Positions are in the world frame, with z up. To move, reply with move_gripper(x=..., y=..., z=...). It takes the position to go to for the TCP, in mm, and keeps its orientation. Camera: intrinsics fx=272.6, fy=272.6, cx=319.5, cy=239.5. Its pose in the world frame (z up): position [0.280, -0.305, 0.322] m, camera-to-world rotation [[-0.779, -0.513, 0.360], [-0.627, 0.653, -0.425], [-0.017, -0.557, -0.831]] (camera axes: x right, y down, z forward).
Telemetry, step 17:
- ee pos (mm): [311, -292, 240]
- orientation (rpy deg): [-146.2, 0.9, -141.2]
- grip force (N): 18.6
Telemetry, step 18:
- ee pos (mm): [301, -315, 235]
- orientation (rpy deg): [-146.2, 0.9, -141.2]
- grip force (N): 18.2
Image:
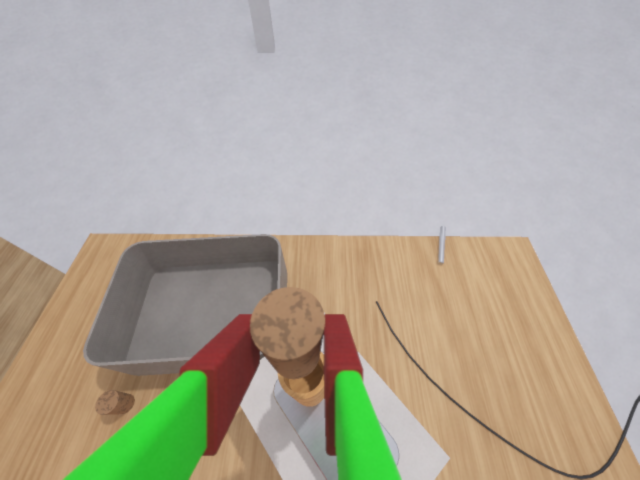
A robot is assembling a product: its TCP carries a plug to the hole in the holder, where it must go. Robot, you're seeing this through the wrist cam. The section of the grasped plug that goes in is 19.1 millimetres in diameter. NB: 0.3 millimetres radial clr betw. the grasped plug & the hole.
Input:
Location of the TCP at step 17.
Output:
[311, -292, 240]
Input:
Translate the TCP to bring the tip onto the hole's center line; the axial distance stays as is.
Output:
move_gripper(x=301, y=-315, z=235)
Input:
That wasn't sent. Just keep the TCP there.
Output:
move_gripper(x=301, y=-315, z=235)
